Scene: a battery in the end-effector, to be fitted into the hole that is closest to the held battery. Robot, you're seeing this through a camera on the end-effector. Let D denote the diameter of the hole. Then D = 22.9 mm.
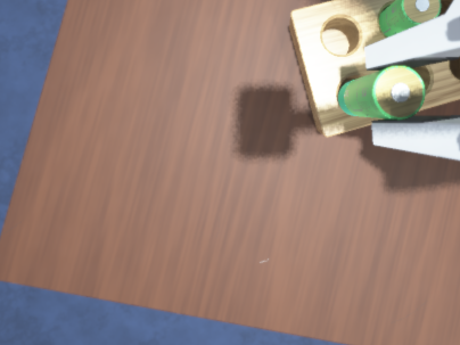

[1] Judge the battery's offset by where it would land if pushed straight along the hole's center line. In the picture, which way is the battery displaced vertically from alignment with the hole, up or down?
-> Down
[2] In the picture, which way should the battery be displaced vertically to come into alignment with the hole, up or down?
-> Up
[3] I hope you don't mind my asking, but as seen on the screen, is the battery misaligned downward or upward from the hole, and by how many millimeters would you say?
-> Downward, 2.7 mm
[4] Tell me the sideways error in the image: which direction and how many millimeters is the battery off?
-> Left, 2.1 mm
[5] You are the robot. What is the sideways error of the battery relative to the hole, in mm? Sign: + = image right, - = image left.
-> -2.1 mm
